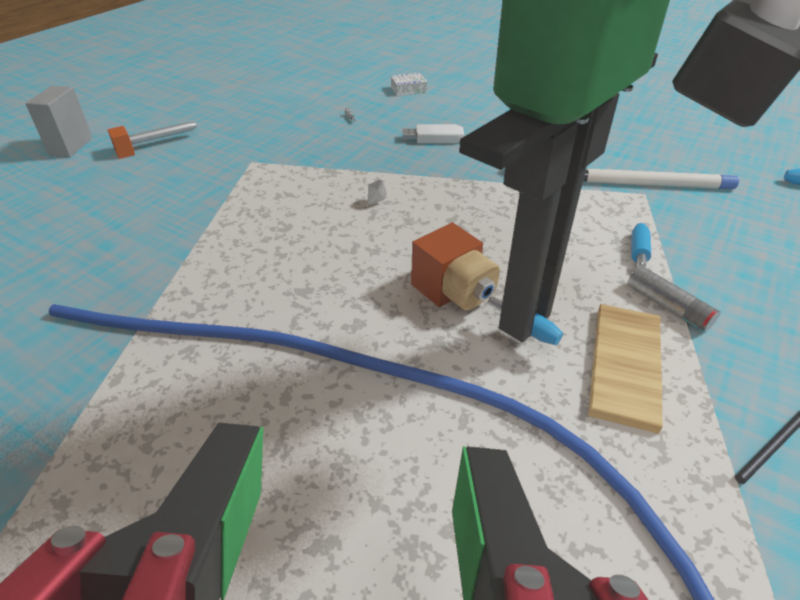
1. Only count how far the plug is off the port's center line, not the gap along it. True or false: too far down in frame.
True
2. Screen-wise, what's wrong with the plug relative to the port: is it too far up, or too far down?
It's too far down on the screen.
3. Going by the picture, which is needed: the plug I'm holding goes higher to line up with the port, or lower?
higher
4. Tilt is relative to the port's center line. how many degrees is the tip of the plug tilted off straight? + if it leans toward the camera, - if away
+6°
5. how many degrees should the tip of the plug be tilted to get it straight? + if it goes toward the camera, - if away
-6°
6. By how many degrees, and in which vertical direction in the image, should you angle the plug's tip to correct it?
7° up
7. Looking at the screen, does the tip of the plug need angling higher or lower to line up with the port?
Higher
